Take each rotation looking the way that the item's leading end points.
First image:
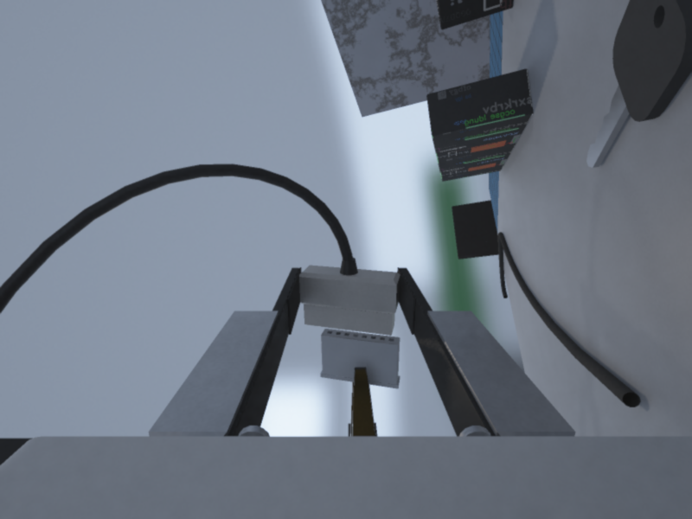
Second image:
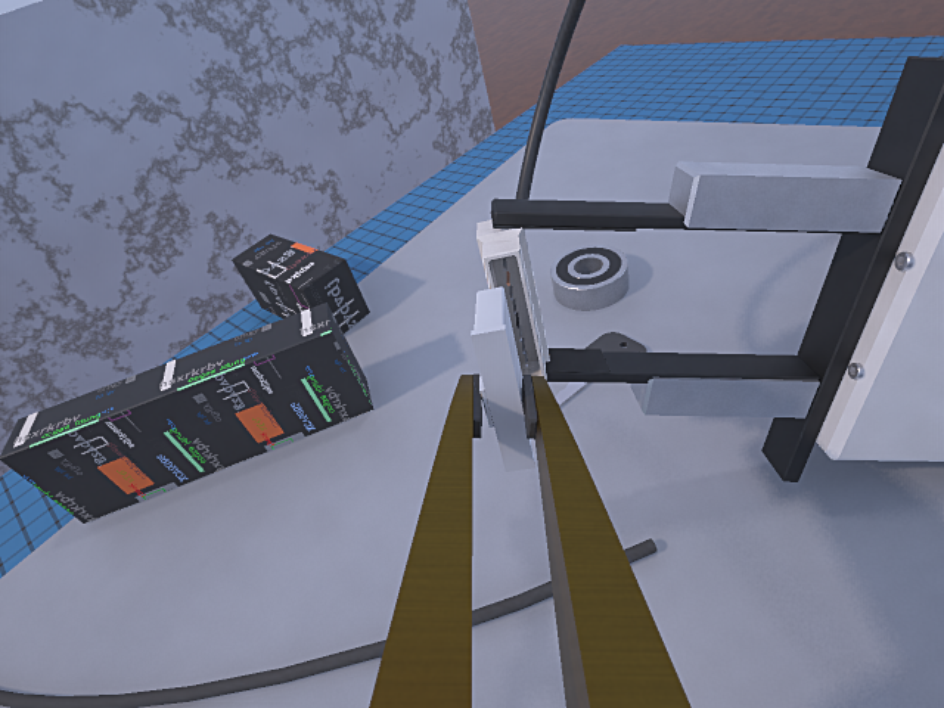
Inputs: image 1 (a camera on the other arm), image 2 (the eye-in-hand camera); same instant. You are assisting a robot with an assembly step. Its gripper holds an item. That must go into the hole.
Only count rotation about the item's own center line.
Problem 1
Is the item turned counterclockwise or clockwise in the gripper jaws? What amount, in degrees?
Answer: Counterclockwise, 13.6°
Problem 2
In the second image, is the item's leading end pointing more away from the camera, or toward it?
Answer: Away
